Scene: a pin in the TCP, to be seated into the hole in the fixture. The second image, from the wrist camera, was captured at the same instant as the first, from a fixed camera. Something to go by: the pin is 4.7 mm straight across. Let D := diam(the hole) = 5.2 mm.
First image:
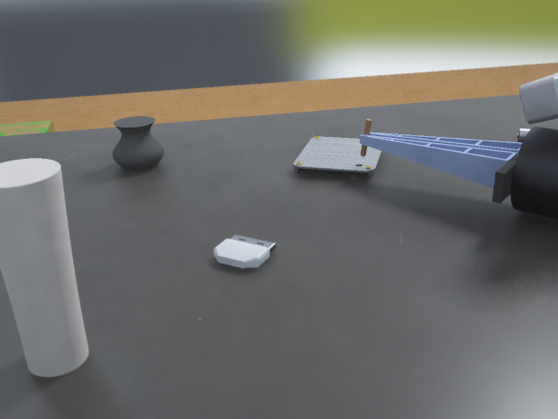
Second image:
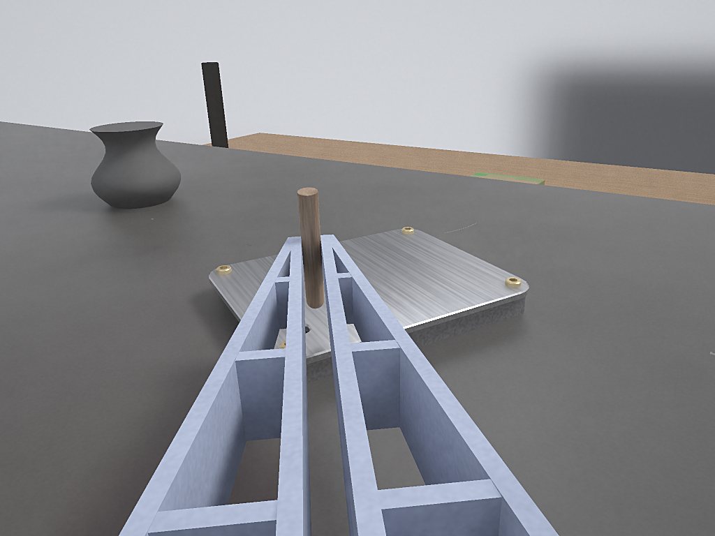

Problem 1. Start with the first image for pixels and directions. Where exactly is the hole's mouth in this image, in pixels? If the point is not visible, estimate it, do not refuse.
(359,165)
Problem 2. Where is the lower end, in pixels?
(362,156)
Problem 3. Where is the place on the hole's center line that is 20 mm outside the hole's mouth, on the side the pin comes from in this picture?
(359,141)
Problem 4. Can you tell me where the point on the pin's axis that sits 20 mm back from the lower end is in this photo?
(366,133)
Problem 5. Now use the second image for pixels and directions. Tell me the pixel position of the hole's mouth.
(299,328)
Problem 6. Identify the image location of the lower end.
(315,306)
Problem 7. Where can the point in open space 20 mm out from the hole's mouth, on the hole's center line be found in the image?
(293,257)
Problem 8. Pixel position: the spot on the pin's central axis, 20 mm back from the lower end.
(310,238)
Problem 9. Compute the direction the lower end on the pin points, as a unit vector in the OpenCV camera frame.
[0.02, 0.85, 0.52]
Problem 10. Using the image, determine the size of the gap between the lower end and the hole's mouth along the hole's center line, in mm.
6
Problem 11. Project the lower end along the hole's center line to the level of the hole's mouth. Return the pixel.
(317,328)
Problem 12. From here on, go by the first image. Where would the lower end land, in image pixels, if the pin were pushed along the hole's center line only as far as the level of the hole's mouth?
(362,163)
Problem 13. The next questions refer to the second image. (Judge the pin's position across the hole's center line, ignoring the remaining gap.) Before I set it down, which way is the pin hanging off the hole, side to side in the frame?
Right
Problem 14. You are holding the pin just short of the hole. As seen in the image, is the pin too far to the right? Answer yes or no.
Yes
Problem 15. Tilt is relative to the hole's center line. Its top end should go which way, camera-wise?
Away from the camera.
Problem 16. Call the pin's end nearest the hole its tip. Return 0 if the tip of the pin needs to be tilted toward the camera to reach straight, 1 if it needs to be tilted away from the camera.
0
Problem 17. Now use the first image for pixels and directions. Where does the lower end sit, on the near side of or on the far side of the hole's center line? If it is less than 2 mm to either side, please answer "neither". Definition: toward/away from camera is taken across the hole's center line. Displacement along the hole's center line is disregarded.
Far side
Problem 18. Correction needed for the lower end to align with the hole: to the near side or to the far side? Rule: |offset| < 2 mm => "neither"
Near side
